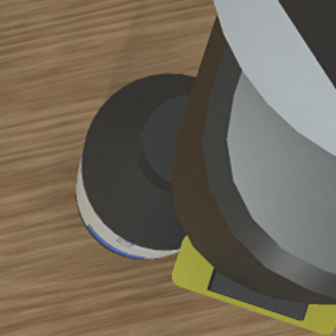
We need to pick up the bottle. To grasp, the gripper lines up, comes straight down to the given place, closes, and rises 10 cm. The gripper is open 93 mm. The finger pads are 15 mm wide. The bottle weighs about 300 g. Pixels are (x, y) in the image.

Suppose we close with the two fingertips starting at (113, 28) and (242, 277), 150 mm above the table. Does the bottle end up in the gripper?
Yes.
